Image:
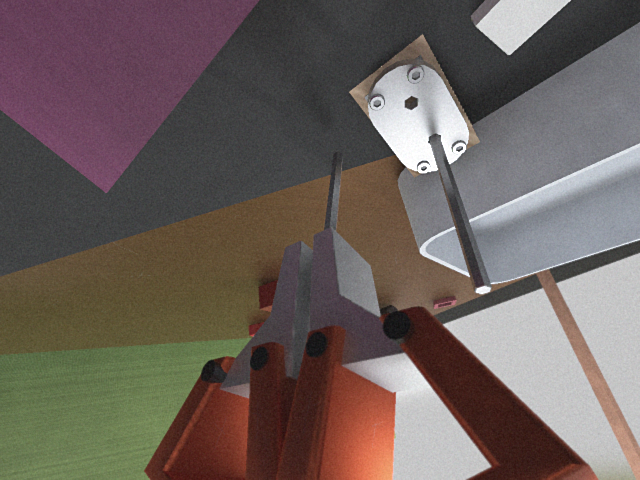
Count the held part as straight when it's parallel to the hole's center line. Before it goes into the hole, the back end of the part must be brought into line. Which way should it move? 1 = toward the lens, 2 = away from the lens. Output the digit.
2
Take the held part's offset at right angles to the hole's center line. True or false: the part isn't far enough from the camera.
False
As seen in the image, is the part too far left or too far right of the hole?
Too far left
